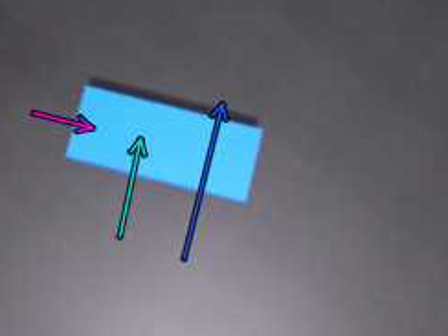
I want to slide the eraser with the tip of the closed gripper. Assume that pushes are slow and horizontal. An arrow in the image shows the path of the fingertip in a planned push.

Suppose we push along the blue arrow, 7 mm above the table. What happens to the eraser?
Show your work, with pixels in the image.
The push goes from (183, 259) to (222, 103).
In the image, it goes mostly up.
The center of mass is at (165, 145).
The push's line passes right of the center of mass.
Pushing up, right of the center of mass, turns it counterclockwise.
Answer: It slides, and turns counterclockwise by about 50° (seen from above).
